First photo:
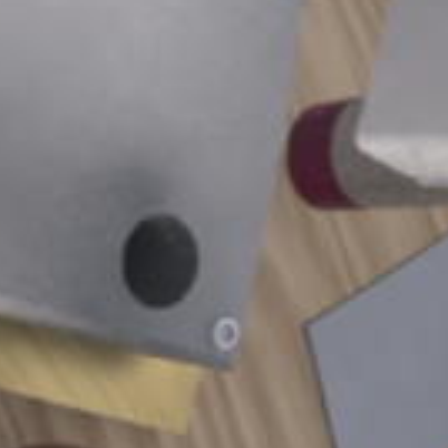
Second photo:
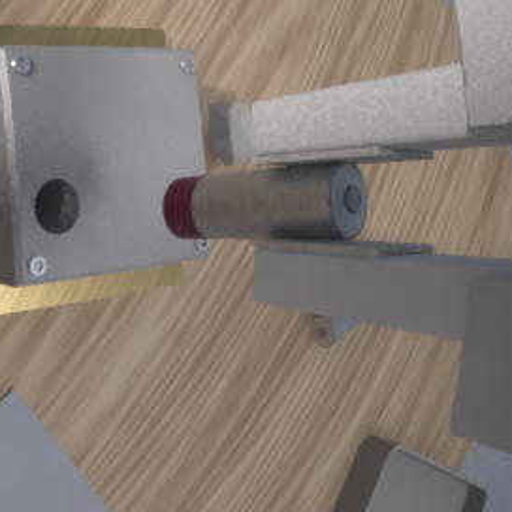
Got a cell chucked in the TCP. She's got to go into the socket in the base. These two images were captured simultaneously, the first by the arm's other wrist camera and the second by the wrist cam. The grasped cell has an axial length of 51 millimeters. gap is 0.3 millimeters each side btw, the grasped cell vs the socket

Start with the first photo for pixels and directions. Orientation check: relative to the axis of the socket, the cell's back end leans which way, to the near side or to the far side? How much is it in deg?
2 degrees to the near side
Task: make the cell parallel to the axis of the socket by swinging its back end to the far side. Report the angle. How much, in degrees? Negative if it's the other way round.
2
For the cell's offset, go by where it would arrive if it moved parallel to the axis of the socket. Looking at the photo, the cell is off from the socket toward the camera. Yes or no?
No
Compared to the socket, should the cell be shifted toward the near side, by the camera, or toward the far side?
Toward the near side, 5.5 mm.
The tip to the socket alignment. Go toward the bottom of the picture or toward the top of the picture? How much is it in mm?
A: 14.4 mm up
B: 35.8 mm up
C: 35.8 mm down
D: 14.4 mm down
D
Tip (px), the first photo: (324, 157)
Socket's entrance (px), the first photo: (160, 261)
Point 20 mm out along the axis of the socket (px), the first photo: (233, 264)
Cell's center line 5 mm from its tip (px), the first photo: (346, 155)
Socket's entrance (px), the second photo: (57, 206)
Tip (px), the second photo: (183, 208)
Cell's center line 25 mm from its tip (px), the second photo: (257, 204)
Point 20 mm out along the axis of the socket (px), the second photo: (99, 207)
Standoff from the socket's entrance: 34.6 mm
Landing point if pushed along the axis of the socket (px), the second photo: (102, 207)
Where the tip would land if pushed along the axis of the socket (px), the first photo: (188, 168)
